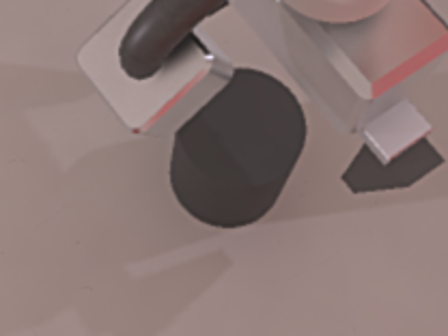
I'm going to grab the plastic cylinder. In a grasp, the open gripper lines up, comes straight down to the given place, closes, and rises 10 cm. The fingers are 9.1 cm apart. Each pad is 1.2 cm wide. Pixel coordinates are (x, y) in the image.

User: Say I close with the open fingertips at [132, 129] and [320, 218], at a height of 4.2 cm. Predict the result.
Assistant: It's held firmly, and lifts cleanly.
